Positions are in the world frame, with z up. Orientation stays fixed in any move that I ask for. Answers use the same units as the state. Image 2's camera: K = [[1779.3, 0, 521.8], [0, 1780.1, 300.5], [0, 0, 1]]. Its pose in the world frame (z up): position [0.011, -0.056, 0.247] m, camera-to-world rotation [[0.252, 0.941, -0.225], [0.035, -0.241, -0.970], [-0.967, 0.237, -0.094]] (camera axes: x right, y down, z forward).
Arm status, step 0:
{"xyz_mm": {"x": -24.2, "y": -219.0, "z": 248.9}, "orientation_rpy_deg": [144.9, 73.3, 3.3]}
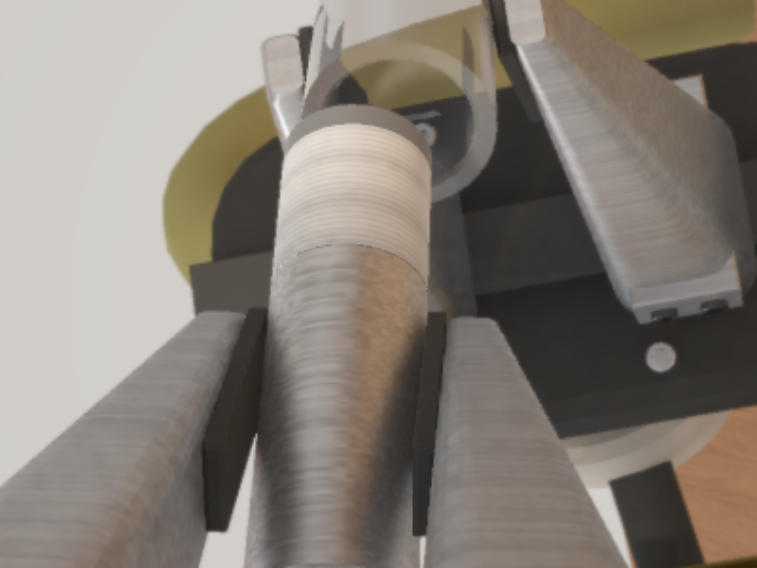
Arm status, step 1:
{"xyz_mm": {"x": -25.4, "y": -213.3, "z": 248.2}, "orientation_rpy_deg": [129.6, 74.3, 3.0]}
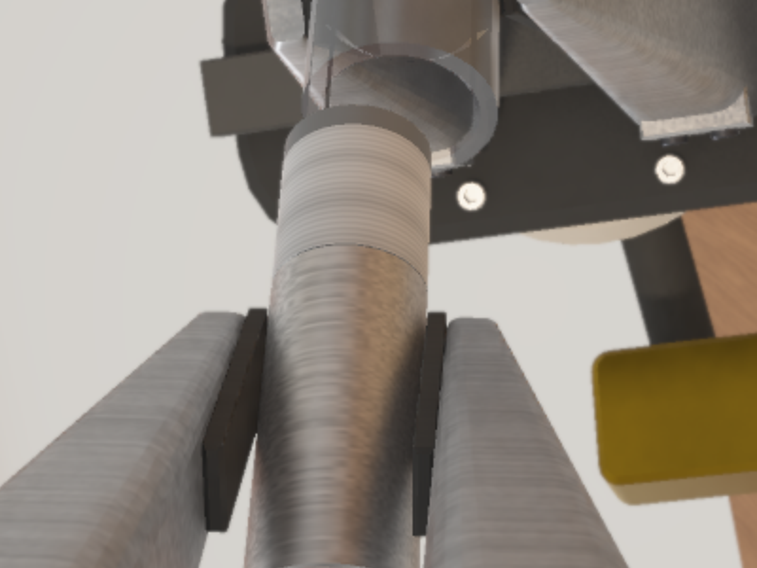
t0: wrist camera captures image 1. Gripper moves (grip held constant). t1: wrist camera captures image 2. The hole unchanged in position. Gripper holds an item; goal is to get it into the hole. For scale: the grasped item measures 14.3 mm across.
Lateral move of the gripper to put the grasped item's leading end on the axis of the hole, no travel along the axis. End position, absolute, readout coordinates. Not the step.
{"x": -23.9, "y": -214.4, "z": 244.7}

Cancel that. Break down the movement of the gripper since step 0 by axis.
{"x": -1.2, "y": 5.7, "z": -0.7}
